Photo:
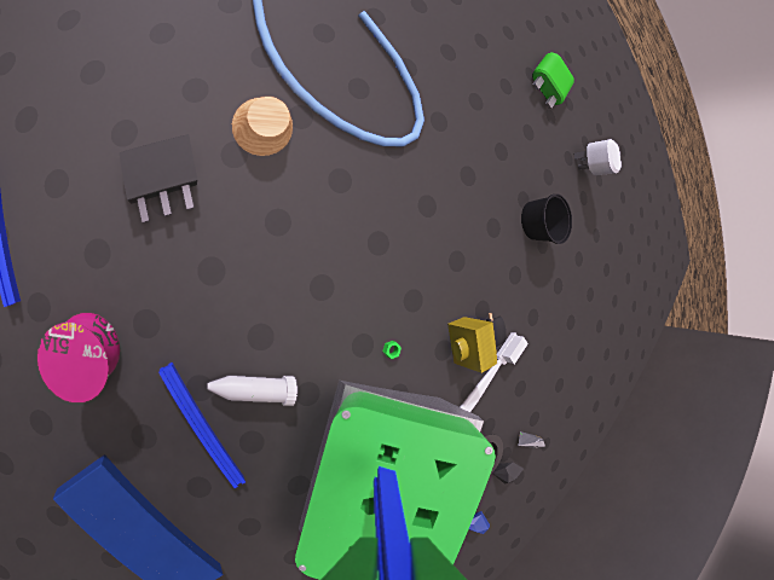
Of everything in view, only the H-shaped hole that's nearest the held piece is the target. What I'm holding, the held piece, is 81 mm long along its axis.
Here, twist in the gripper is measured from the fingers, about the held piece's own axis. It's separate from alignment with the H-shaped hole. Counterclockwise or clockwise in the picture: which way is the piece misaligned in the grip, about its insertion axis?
clockwise
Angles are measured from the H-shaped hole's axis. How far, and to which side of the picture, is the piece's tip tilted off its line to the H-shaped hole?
3° to the left
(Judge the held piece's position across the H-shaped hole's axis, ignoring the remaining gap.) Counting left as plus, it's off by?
1.9 mm
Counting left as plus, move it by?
-1.9 mm
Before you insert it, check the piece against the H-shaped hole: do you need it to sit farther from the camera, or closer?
Closer
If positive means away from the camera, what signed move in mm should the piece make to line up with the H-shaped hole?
-4.0 mm
